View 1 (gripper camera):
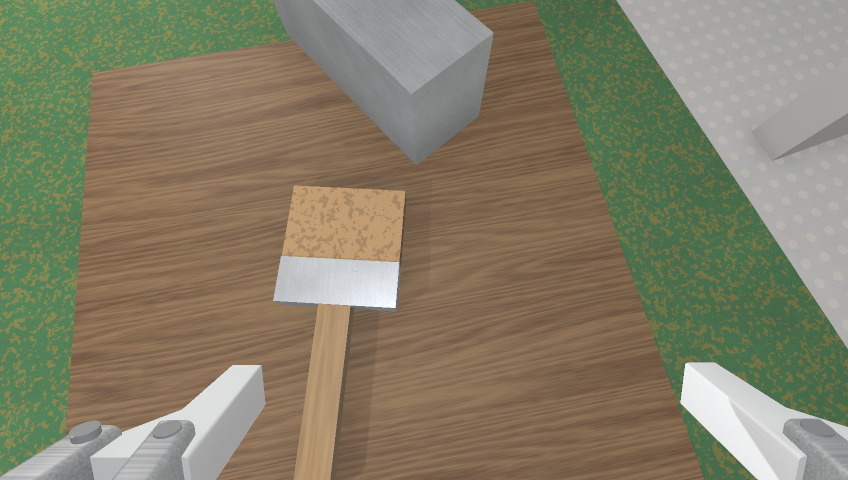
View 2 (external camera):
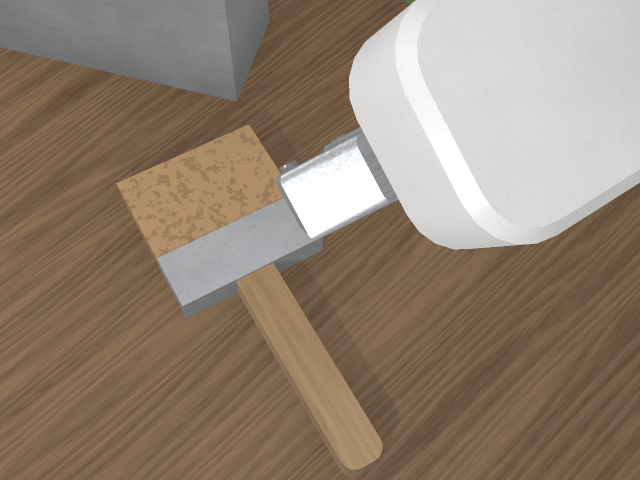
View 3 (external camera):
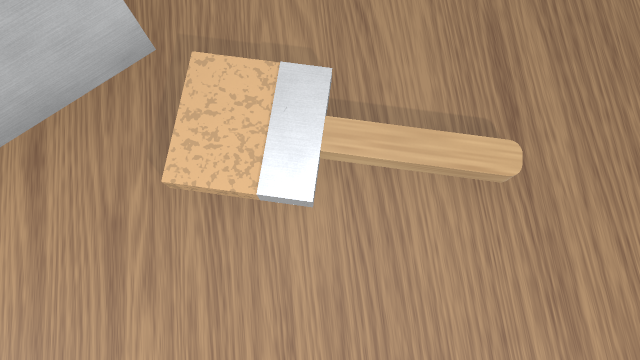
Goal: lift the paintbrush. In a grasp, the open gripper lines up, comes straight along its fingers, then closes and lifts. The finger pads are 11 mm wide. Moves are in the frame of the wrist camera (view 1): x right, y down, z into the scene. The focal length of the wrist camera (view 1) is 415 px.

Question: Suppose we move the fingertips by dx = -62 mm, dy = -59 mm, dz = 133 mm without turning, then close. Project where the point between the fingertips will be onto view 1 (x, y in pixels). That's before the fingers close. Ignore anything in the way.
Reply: (336, 200)

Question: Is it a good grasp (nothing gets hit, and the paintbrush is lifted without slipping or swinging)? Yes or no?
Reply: No
